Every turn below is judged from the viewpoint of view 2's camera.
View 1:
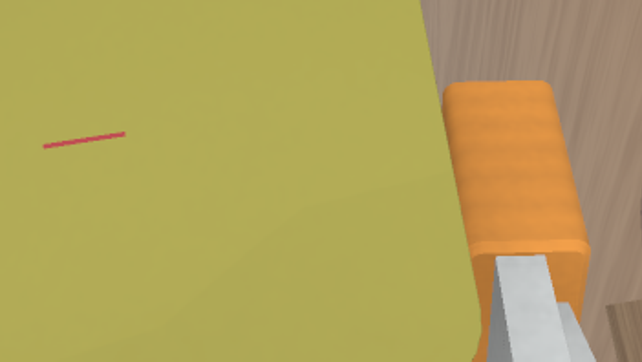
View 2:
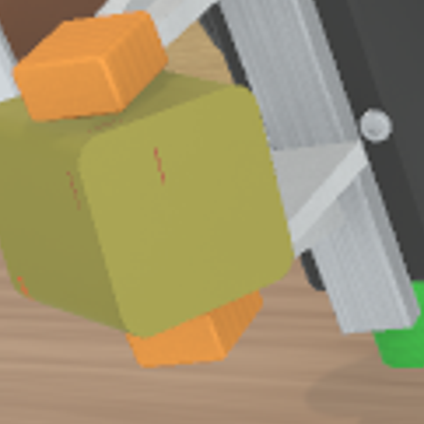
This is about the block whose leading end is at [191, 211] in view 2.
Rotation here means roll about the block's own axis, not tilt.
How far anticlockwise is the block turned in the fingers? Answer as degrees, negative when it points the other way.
-8
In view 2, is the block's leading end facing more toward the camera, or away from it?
toward
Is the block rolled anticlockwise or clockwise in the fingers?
clockwise
